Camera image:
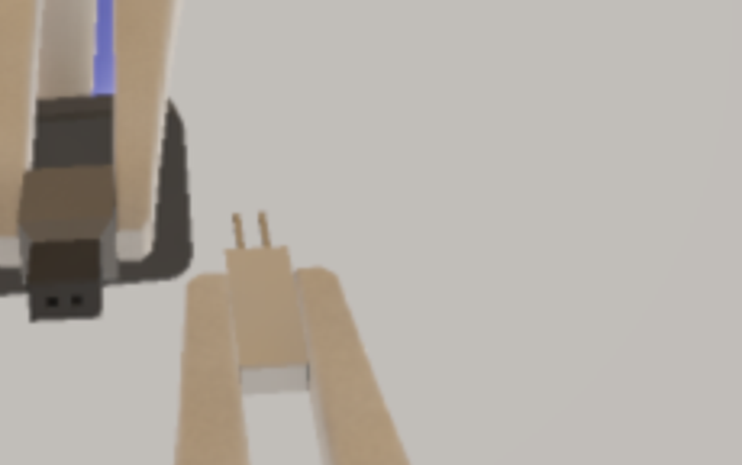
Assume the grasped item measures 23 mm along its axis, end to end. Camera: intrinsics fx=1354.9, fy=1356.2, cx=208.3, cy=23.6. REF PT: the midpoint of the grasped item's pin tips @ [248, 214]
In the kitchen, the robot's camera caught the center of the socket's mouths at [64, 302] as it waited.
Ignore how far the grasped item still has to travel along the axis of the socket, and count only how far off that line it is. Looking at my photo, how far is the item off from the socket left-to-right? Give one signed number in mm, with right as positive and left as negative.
+19.3 mm
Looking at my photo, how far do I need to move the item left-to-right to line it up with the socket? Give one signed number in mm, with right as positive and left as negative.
-19.3 mm
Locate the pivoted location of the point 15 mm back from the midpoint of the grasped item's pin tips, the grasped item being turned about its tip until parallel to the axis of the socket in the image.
[263, 299]
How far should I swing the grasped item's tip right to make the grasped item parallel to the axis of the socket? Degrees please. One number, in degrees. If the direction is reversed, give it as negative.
0
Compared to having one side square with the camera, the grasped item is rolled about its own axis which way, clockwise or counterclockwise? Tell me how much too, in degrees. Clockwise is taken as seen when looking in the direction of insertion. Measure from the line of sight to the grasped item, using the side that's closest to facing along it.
Can't tell exactly from this view: probably between 12° clockwise and 17° counterclockwise. I'd look again from closer, or from another side.
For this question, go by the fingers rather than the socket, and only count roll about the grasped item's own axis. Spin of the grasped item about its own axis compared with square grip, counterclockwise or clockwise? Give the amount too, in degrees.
Hard to tell from this view: somewhere between 6° clockwise and 23° counterclockwise. A closer look or another angle would help.
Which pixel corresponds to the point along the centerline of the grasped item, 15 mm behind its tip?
[264, 316]
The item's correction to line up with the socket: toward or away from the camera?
Away
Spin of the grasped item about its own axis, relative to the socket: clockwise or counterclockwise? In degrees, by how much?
Hard to tell from this view: somewhere between 10° clockwise and 19° counterclockwise. A closer look or another angle would help.
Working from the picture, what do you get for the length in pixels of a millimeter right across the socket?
9.5
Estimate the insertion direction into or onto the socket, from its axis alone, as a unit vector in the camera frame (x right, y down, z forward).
[-0.06, -0.38, 0.92]
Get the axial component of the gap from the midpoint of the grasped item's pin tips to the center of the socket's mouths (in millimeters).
2.9
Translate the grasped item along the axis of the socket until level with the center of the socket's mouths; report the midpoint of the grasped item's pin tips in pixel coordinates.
[246, 200]
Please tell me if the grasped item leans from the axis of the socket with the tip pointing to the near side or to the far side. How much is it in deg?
7° to the near side
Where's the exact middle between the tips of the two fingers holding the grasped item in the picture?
[260, 289]
